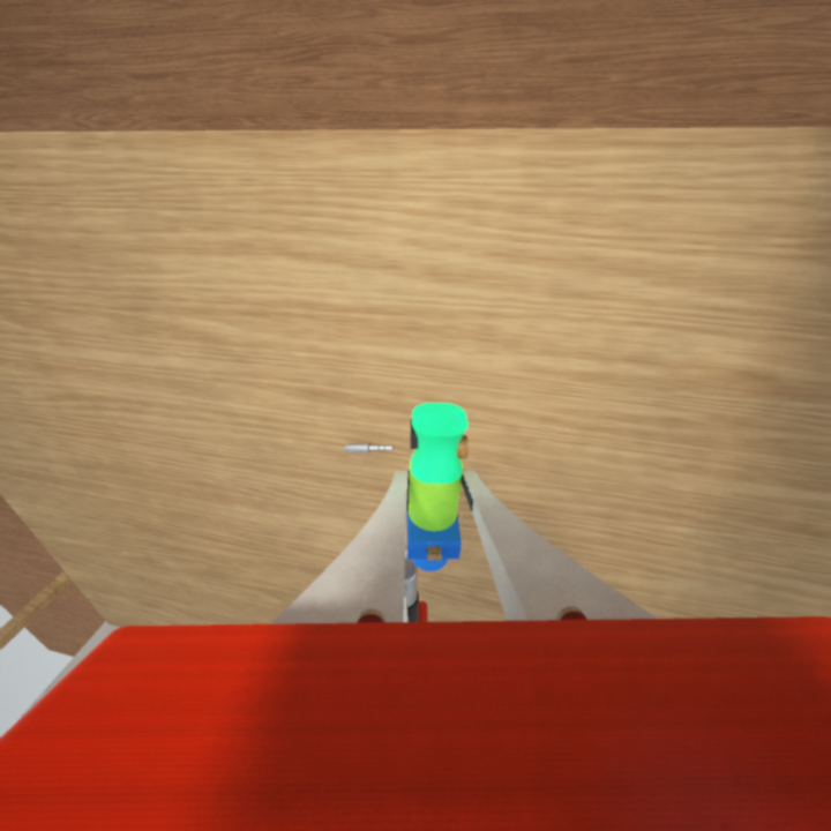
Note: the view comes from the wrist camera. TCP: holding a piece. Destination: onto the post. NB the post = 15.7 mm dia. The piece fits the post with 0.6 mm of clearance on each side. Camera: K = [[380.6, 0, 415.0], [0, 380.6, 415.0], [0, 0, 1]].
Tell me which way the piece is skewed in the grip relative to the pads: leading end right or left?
left
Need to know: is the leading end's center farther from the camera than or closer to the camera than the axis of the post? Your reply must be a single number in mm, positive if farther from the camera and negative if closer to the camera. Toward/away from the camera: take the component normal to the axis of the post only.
0.8
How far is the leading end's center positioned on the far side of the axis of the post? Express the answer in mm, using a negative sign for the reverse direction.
0.8
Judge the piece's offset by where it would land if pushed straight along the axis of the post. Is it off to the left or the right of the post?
right
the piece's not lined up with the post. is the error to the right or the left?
to the right
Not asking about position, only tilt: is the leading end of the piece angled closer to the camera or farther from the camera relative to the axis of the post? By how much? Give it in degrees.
1 degree closer
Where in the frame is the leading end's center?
(429, 554)
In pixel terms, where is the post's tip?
(404, 568)
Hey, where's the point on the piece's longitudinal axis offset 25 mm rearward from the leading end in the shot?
(431, 524)
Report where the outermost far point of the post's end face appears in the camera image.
(404, 558)
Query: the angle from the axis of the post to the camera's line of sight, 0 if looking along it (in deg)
32
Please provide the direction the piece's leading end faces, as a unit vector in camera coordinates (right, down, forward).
[-0.02, 0.82, 0.57]
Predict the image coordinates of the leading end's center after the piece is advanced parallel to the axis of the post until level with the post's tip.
(428, 568)
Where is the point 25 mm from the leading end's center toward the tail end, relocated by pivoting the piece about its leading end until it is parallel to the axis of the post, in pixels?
(431, 525)
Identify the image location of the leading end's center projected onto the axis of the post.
(403, 555)
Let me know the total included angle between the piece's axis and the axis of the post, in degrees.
2
